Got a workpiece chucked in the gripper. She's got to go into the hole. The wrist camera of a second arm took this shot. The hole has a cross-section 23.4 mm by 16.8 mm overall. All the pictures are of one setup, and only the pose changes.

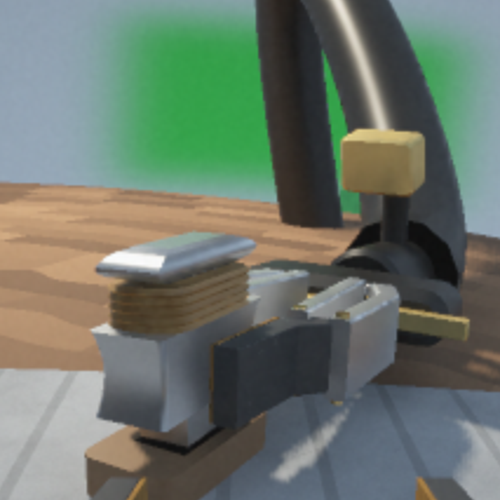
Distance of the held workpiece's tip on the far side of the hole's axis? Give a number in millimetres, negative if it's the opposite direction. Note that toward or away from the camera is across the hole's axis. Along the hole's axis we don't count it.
-3
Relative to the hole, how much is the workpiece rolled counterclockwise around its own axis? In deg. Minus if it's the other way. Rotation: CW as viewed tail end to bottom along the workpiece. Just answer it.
2
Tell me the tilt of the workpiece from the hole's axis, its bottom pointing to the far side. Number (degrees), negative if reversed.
-1
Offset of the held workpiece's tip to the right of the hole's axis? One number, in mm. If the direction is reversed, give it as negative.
1
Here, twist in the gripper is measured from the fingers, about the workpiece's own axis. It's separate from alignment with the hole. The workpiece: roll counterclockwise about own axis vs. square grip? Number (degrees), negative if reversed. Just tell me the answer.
2
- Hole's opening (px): (181,433)

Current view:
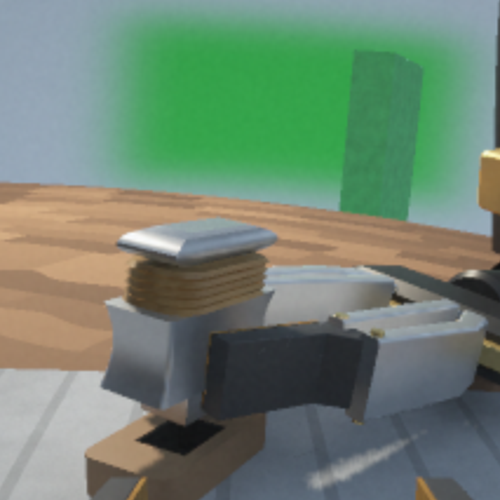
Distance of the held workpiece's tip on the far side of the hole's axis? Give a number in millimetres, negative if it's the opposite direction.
4
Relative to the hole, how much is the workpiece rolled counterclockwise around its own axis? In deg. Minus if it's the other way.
-2
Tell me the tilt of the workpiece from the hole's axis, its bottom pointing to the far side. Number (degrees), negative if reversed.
1
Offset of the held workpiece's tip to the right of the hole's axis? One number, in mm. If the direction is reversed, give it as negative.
1
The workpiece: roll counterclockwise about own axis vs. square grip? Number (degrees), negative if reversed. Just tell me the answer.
20
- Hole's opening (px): (181,433)

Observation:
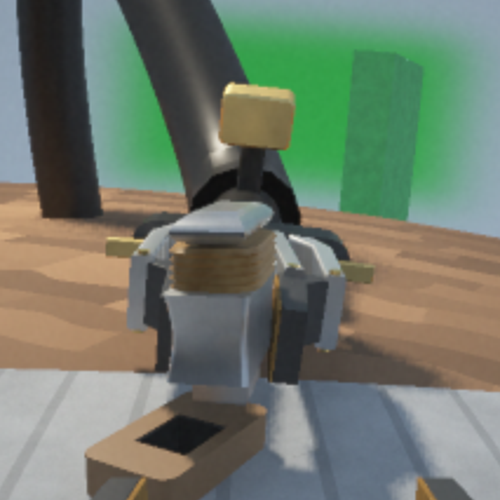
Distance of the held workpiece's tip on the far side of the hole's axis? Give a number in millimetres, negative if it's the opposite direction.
7
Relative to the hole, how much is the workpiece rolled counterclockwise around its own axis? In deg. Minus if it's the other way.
18
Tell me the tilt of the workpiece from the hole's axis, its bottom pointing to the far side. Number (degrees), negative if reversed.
-1
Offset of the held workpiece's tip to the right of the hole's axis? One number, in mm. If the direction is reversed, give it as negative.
14
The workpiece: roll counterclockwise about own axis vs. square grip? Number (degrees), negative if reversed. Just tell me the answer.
-9
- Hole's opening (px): (181,433)

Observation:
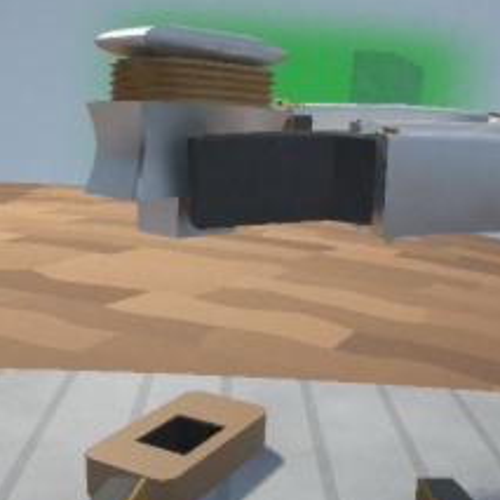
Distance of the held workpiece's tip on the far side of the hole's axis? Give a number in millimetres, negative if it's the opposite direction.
2
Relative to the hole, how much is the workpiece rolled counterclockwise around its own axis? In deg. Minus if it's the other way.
-14
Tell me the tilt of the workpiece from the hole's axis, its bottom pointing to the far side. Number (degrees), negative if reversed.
0
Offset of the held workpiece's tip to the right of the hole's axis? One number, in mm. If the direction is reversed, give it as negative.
0
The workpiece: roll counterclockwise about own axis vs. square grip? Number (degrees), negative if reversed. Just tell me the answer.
29
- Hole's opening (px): (181,433)

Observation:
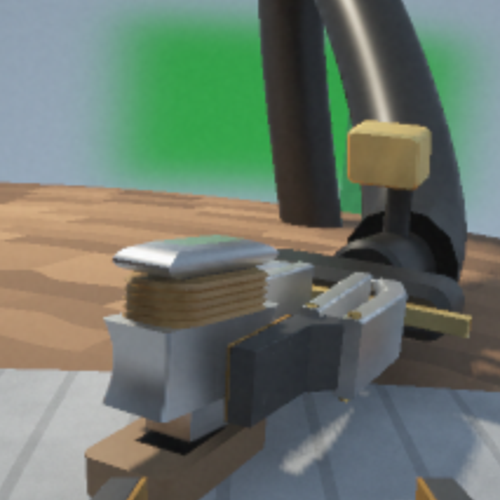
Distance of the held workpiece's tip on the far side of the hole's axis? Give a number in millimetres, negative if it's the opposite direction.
1
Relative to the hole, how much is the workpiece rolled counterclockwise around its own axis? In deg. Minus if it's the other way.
-5
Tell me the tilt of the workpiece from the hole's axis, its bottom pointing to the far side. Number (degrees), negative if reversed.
-3
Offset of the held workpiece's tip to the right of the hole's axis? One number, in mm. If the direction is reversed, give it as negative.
3
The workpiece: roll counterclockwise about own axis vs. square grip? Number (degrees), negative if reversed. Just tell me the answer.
-5
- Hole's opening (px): (181,433)

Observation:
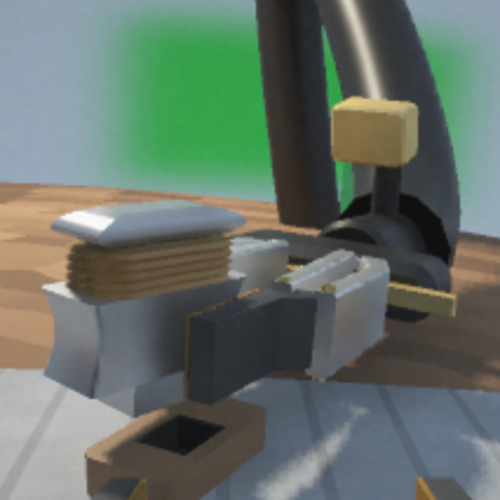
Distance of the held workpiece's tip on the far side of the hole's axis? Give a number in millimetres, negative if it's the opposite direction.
-5
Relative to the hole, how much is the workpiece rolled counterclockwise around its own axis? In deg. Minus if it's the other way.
-12
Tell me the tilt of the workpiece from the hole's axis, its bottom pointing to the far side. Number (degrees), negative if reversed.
2
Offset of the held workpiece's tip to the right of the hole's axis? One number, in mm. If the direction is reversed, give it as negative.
-11
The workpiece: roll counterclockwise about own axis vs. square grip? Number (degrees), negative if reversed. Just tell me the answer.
-12
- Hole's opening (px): (181,433)

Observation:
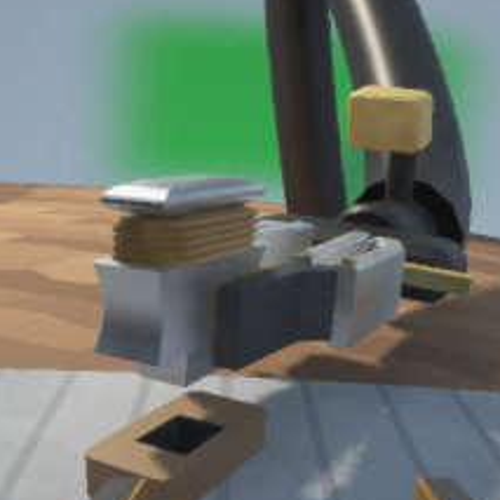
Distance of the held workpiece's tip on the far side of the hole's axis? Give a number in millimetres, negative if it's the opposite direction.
0
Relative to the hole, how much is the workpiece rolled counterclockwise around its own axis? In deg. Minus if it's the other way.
0
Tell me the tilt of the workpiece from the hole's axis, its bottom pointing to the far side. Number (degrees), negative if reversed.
0
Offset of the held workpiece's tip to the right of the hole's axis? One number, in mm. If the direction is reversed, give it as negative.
0
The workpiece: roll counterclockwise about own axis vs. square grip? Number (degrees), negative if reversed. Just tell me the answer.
0
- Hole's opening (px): (181,433)

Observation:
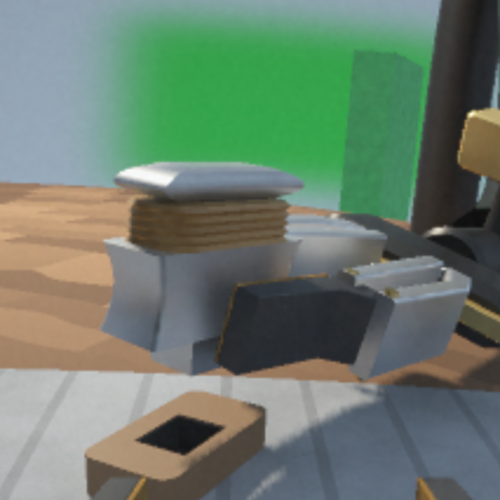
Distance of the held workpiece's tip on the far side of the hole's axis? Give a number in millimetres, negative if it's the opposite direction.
-2
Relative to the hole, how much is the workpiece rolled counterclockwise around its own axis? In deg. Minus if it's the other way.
-13
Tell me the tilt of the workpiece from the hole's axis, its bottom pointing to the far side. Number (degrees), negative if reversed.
1
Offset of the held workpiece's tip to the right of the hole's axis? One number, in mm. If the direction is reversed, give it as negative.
5
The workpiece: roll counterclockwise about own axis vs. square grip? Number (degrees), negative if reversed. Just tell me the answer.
0
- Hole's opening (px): (181,433)
